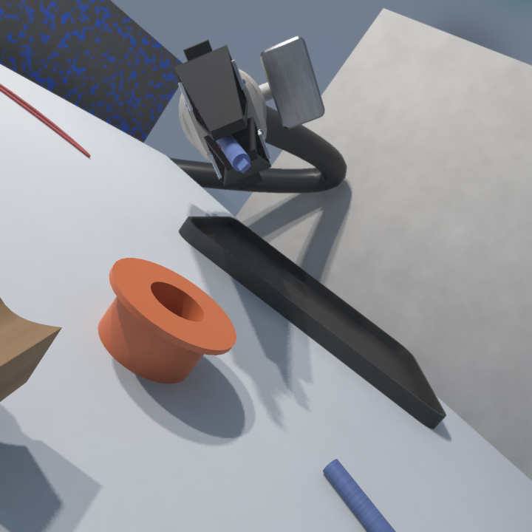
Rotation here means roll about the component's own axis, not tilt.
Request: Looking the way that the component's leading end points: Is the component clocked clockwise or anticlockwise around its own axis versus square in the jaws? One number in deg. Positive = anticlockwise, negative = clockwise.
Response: -23
